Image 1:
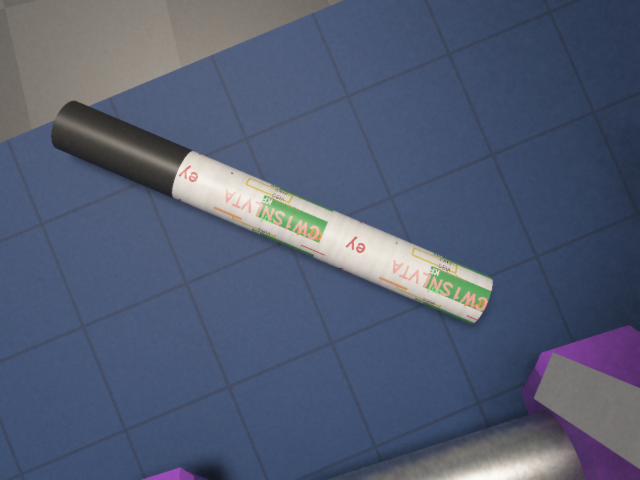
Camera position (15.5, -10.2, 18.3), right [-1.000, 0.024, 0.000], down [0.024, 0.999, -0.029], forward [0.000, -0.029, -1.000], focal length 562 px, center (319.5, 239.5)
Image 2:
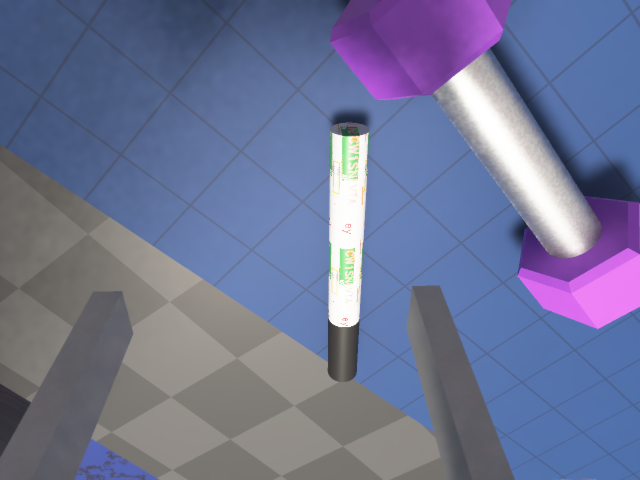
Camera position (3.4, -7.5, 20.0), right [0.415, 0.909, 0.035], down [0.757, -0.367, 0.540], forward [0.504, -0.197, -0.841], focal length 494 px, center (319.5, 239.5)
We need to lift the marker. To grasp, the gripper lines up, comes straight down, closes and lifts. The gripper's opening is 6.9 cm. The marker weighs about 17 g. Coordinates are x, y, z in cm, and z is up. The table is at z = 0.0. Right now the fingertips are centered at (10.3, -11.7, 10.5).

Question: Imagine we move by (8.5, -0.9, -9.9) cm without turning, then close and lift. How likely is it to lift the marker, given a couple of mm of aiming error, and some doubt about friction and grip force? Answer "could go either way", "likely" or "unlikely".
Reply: likely

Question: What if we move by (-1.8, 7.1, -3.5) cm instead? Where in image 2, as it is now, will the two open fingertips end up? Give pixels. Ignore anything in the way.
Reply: (353, 79) and (614, 78)

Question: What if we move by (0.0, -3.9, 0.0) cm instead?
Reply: (5, 360) and (270, 354)
